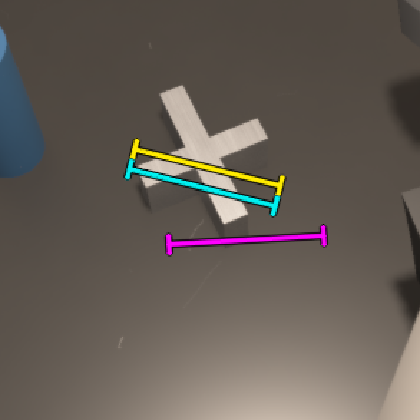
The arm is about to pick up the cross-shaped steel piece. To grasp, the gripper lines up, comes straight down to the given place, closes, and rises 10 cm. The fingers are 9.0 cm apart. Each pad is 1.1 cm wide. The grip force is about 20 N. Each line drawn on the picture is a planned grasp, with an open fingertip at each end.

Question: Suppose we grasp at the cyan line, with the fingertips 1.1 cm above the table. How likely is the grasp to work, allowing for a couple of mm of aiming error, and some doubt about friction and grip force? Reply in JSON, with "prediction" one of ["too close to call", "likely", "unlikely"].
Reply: {"prediction": "likely"}
